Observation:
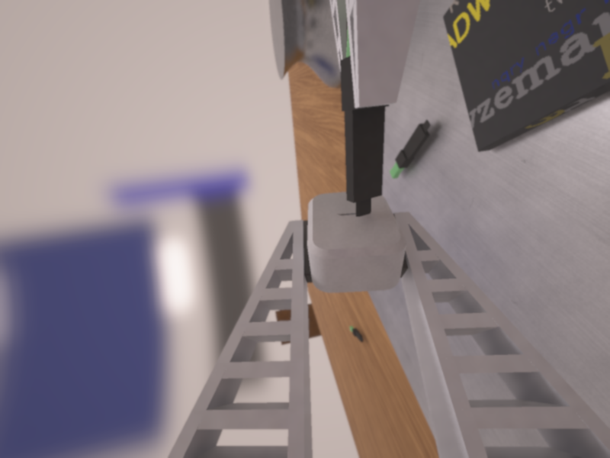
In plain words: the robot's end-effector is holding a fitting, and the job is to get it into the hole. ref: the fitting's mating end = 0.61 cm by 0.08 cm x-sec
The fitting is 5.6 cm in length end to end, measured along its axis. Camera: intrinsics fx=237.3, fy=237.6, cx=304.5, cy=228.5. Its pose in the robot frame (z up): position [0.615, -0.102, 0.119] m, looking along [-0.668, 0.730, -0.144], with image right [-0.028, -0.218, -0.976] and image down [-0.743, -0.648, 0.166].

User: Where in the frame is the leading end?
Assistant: (364, 214)

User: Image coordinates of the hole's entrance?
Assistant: (347, 214)

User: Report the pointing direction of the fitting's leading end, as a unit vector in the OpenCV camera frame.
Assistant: [0.10, 0.91, 0.40]

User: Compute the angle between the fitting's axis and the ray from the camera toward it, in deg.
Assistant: 69

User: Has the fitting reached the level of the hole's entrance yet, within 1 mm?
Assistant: yes

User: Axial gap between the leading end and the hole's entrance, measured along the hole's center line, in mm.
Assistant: 0.5 mm

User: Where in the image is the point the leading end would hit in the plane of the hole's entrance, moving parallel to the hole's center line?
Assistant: (364, 216)

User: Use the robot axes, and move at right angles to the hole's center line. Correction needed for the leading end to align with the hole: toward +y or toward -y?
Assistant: +y

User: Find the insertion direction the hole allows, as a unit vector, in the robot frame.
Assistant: [-0.99, -0.11, -0.06]

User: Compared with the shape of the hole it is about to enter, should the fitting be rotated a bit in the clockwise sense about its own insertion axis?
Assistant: Yes

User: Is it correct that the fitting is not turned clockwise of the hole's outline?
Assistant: Yes

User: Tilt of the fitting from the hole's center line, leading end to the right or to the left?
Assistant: right

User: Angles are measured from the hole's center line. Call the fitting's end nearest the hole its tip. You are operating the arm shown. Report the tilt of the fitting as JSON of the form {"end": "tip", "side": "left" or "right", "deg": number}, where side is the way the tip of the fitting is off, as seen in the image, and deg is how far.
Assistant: {"end": "tip", "side": "right", "deg": 2}

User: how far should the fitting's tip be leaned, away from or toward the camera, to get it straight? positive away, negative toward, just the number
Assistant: +12°

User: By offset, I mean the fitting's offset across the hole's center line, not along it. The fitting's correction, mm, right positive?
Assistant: -5.1 mm

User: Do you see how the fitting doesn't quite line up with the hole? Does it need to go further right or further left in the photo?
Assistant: It needs to go further left.

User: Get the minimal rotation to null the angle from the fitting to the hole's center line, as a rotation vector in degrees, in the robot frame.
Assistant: [1, -3, -12]

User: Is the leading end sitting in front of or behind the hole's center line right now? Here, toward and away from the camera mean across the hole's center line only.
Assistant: in front

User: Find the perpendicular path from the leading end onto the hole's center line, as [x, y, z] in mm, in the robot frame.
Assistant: [-0.6, 2.9, 4.3]

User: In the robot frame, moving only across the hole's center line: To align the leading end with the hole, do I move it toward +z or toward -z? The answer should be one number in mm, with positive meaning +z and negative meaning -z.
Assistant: 4.3

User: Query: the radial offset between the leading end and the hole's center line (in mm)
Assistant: 5.2
